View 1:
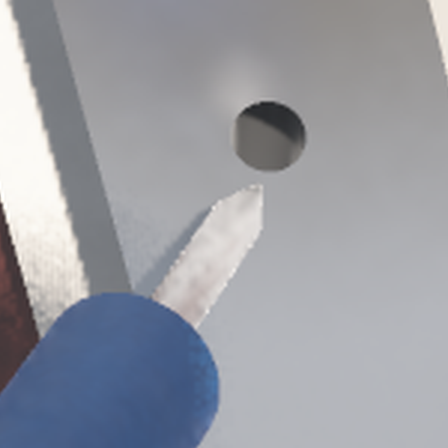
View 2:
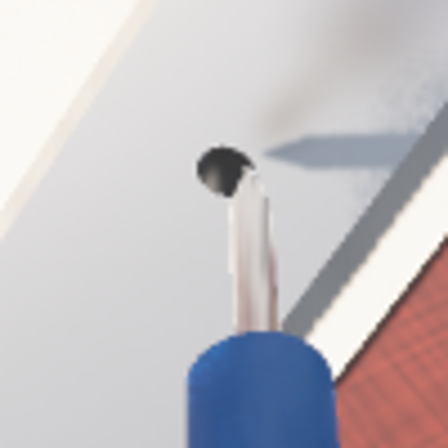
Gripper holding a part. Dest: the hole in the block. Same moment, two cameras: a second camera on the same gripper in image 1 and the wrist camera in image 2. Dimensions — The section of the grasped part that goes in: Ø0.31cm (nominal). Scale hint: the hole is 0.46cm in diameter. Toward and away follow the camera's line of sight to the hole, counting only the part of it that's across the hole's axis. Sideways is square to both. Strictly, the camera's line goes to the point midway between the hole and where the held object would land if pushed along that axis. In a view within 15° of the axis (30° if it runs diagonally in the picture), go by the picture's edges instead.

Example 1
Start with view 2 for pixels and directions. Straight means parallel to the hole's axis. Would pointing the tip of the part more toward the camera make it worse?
Yes
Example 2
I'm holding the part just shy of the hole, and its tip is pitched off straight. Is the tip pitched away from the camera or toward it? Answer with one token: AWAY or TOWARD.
TOWARD
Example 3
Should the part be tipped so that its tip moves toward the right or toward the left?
Its tip should move toward the right.
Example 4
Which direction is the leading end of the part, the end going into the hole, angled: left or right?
left
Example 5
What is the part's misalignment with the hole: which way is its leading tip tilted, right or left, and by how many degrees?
Left, 14 degrees
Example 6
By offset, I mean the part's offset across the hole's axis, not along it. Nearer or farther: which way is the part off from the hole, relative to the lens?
Nearer
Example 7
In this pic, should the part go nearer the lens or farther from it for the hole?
Farther
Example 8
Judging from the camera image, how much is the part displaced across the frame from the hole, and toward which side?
2 mm toward the right
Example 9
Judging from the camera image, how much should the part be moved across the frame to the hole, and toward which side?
2 mm toward the left
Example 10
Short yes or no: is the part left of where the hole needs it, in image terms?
No
